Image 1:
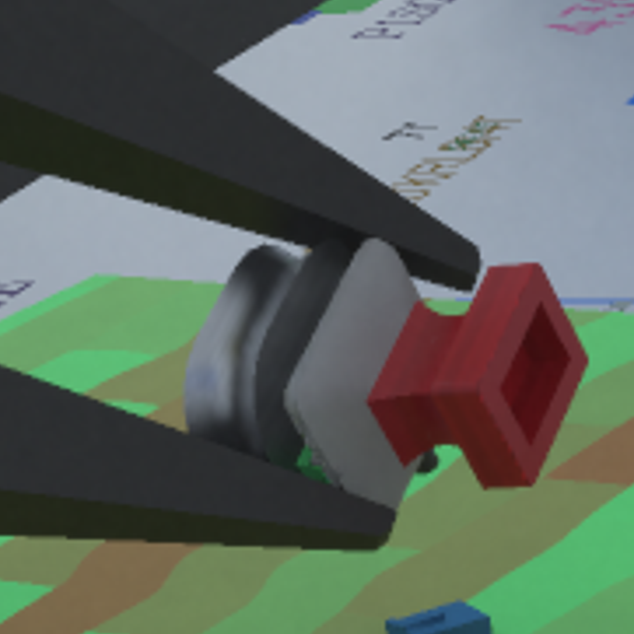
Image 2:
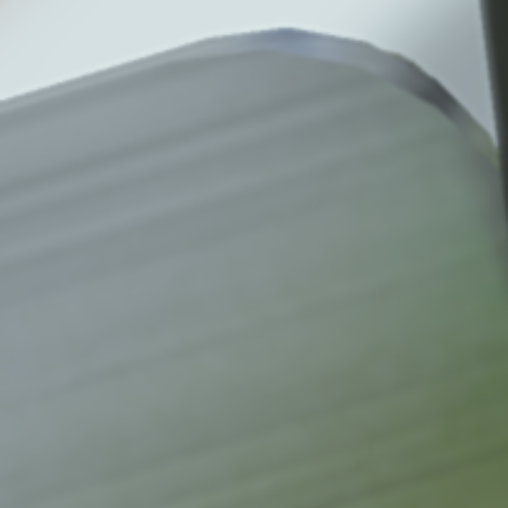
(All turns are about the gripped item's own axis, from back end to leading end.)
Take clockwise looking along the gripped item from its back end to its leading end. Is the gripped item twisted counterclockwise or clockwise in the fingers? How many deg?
counterclockwise, 16°

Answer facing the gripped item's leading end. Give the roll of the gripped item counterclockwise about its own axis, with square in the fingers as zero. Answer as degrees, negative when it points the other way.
-16

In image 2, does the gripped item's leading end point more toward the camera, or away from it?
away
